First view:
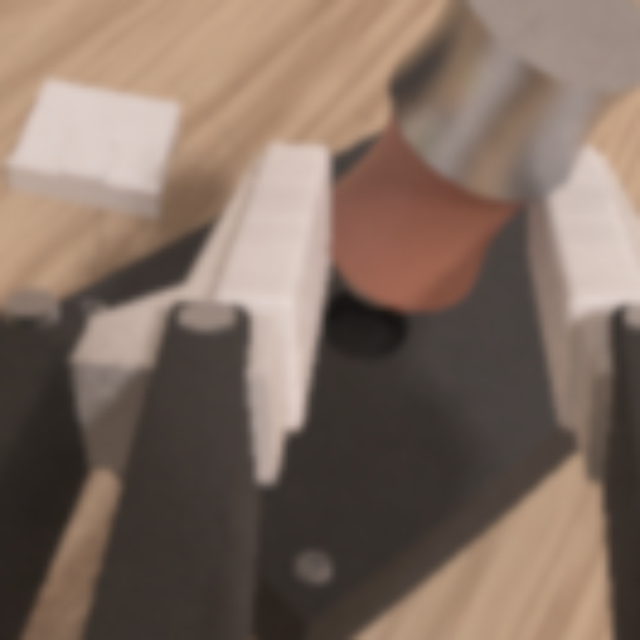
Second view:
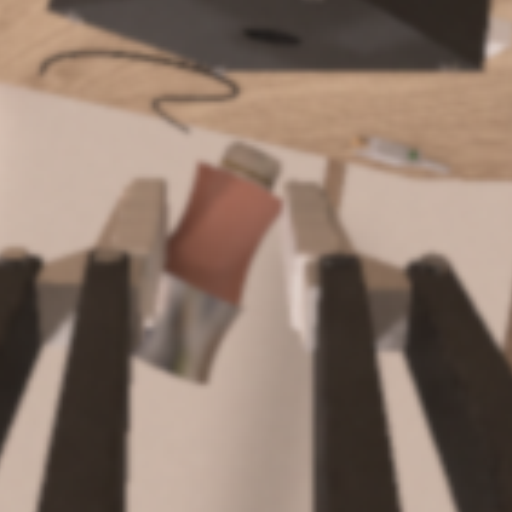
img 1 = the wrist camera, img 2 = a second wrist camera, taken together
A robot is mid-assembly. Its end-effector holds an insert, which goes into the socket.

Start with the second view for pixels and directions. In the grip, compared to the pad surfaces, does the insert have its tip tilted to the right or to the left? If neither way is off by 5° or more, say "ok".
right
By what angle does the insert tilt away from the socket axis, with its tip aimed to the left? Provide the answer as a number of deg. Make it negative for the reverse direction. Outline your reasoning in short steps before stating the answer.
Tip at [257, 152]
30 mm back along its center line: [194, 286]
If it were straight, that would be at [231, 297]
The difference has a component of 39.2 px to the left
At about 4.95 px/mm, that's 39.2 / 4.95 = 7.9 mm
Its tail end leans asin(7.9 / 30) = 15° that way, so its tip points to the right
=> -15
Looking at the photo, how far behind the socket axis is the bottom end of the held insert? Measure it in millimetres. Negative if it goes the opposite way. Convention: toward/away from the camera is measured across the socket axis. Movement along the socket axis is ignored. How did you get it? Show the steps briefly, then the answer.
The second view: tip at [257, 152], socket at [271, 37]
The first view: tip at [377, 270], socket at [363, 323]
Let g be the gap along the axis, d the offset away from the second view's camera, and s the offset to the right in the second view
s ≈ 1.2 mm
In the second view it looks 23.5 mm out along the axis: 0.97 g + 0.24 d = 23.5
In the first view it looks 6.9 mm out along the axis: 0.58 g + 0.8 d - 0.12 s = 6.9
Solving: g = 26.9 mm, d = -10.7 mm
=> -10.7
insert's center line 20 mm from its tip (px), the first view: [446, 173]
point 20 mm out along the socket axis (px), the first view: [381, 239]
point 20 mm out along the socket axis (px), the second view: [256, 125]
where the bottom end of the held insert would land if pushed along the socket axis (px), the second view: [279, 26]
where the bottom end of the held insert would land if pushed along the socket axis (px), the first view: [354, 382]
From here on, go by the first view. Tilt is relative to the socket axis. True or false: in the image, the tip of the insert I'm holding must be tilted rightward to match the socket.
True
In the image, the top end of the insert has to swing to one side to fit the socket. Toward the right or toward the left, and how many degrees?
Toward the left, 15°
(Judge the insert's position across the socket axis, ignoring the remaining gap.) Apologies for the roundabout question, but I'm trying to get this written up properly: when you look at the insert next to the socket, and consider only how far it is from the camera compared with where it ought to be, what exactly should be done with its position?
Move it farther from the camera
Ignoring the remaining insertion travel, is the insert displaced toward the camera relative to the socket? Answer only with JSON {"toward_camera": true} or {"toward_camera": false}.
{"toward_camera": true}
